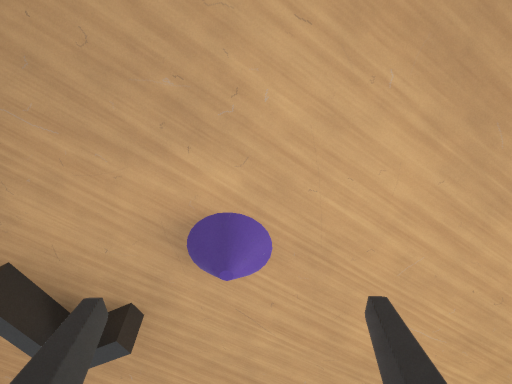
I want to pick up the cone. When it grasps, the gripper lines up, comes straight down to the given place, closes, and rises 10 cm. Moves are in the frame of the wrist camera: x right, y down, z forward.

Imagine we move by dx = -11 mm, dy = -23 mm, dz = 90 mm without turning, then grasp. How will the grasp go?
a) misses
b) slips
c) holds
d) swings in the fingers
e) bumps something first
b

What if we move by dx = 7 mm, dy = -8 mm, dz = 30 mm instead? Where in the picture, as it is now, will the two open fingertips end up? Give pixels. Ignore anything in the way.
(149, 268) and (361, 266)
